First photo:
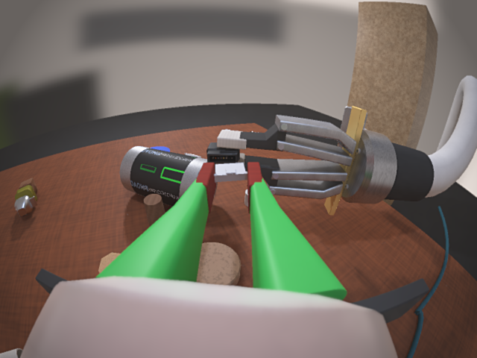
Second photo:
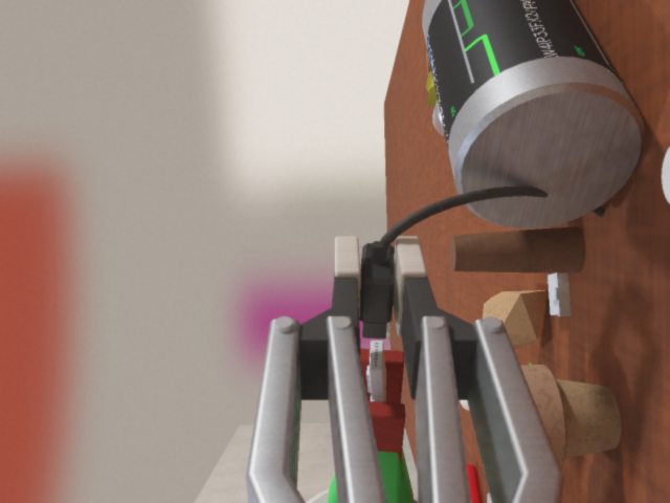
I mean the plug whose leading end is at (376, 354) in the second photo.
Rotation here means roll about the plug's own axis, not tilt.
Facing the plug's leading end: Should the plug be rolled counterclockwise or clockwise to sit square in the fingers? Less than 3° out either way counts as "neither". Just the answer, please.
neither
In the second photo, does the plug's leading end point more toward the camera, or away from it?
toward
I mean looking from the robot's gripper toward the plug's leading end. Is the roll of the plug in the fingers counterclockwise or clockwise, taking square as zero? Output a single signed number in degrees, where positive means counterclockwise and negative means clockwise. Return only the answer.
0
